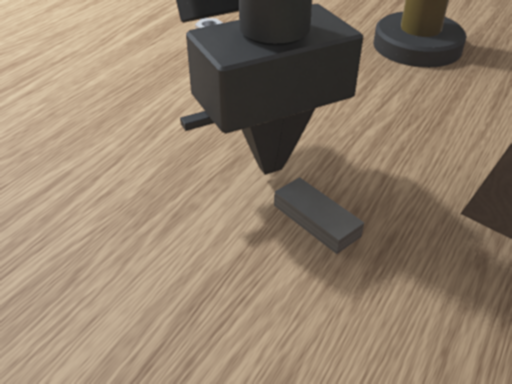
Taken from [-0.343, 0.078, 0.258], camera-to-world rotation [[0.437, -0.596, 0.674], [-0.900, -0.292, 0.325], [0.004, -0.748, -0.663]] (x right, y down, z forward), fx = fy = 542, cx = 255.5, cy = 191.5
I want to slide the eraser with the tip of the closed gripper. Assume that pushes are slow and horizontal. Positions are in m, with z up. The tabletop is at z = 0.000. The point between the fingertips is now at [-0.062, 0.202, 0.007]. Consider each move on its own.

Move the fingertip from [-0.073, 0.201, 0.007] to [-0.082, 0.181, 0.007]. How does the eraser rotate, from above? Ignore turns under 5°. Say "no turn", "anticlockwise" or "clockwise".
no turn

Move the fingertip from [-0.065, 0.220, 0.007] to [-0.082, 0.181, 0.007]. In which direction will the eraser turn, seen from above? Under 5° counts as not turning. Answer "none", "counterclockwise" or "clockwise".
none

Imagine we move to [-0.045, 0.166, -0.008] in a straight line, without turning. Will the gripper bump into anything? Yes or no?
Yes

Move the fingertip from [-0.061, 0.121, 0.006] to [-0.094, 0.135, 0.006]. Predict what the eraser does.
It slides, and turns clockwise by about 25° (seen from above).

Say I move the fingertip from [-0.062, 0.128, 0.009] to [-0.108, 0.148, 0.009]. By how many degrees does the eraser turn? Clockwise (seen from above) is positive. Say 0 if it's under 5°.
52

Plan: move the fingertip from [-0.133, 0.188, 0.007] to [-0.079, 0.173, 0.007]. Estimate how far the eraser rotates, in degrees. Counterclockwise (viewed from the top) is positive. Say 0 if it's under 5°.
-35
